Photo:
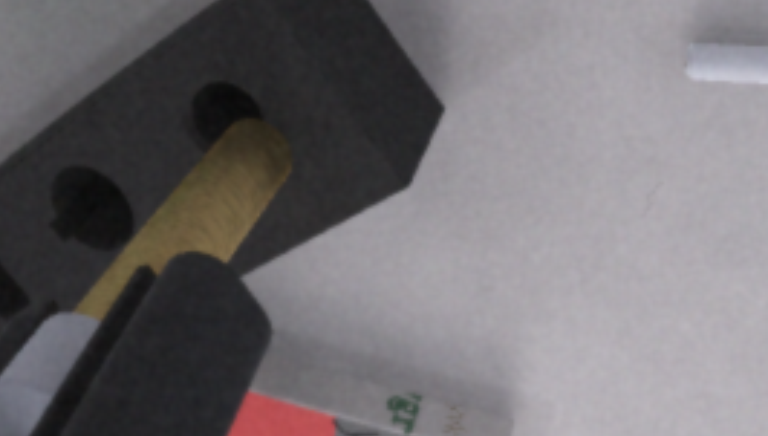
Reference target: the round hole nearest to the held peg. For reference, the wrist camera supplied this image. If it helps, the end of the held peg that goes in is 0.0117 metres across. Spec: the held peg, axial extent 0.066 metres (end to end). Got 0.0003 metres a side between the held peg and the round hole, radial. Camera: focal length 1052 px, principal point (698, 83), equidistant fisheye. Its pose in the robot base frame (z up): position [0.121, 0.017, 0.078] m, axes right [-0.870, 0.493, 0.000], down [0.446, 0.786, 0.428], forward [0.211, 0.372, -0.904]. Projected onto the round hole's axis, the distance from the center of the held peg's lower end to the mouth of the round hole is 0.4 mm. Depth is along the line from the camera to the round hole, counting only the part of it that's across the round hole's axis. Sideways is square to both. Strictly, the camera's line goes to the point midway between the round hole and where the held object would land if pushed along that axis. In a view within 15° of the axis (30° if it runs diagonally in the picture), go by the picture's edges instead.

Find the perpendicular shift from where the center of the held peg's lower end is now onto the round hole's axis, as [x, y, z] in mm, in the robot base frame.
[1.6, -6.9, 0.0]
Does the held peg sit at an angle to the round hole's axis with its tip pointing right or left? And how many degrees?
2° right
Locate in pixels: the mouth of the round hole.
(223, 121)
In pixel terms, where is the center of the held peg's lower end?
(257, 153)
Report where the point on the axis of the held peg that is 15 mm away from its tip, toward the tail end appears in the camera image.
(219, 201)
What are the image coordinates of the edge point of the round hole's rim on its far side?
(205, 146)
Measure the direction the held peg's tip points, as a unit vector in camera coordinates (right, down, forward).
[0.01, -0.39, 0.92]
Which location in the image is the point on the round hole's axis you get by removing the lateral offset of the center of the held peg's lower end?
(222, 122)
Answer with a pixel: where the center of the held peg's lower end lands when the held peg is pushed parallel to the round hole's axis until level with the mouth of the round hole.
(258, 152)
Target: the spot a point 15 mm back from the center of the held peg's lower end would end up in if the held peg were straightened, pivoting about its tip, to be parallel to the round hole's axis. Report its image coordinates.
(220, 204)
